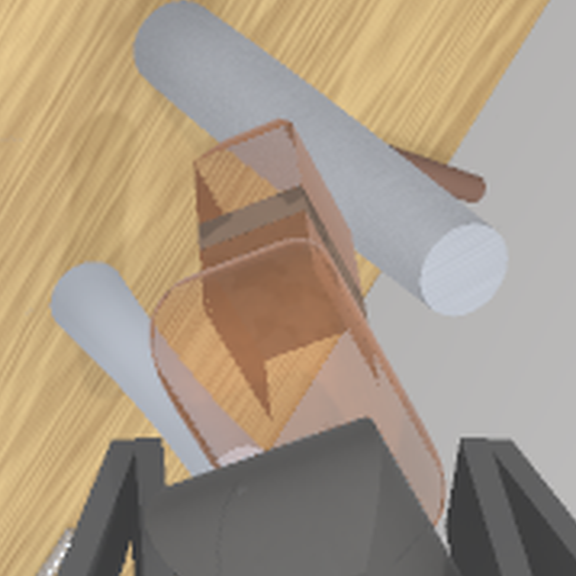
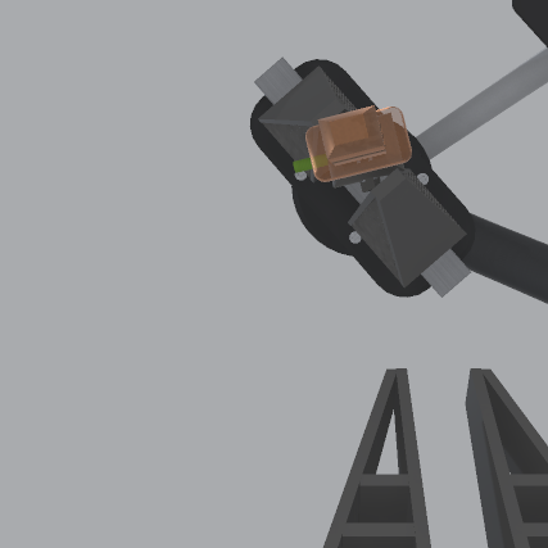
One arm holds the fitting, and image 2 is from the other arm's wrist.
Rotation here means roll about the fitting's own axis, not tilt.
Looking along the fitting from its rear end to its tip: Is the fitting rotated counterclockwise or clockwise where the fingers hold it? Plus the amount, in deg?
27 deg counterclockwise

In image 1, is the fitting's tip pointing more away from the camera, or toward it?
away
